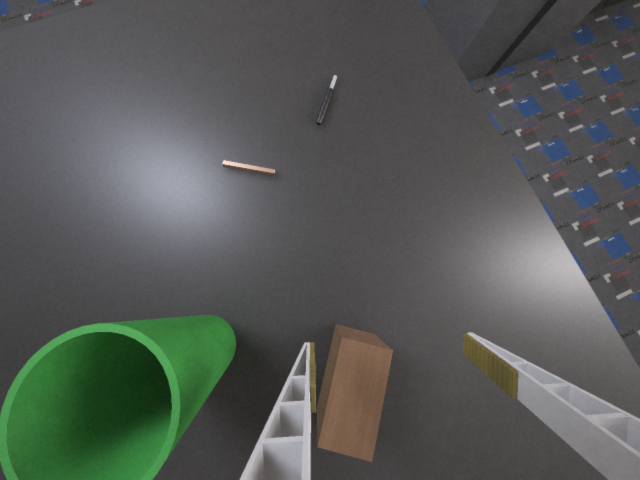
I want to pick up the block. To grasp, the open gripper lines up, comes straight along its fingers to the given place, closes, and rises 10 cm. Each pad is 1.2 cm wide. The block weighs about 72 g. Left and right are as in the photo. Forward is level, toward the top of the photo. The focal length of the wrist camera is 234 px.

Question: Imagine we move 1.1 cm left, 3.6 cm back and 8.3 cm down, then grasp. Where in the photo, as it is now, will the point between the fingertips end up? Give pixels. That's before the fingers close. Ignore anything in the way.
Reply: (347, 365)

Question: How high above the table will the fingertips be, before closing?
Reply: 0.4 cm

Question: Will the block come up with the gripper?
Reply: Yes.

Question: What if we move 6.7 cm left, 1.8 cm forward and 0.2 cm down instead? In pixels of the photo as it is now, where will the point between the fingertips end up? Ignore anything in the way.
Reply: (266, 313)

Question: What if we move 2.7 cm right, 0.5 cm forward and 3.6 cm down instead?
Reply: (410, 325)

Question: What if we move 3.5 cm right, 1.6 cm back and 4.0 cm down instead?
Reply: (421, 356)

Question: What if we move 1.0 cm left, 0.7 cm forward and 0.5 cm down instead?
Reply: (368, 331)

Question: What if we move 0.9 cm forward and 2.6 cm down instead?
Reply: (376, 322)

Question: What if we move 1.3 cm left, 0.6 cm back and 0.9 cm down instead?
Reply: (362, 355)

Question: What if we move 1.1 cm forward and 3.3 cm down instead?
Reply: (373, 317)

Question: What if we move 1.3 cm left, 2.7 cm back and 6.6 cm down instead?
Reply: (348, 360)
